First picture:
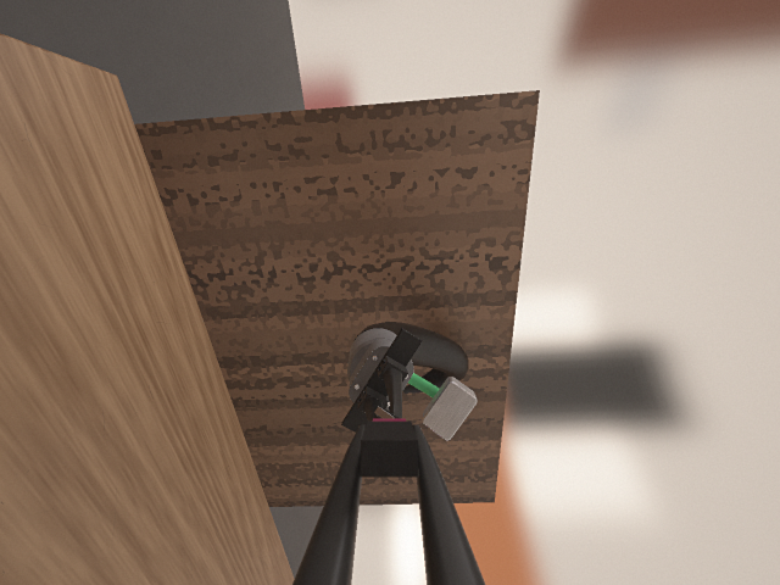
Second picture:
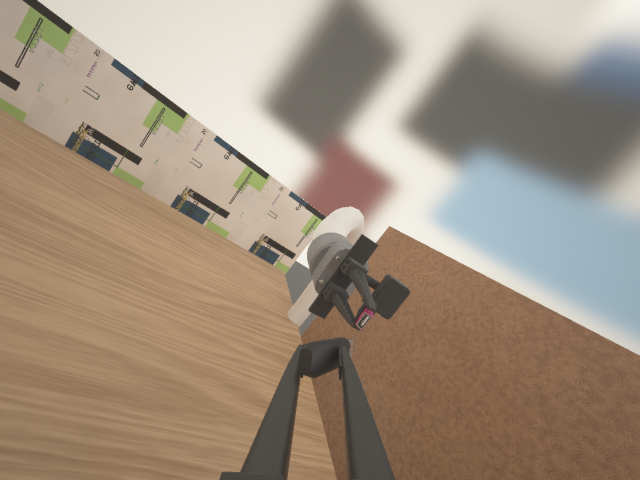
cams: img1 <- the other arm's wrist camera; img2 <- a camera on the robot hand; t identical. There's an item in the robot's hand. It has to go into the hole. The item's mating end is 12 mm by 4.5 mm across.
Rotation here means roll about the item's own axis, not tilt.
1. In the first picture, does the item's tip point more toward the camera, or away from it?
Toward
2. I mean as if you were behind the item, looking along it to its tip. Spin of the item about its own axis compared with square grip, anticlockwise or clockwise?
Clockwise
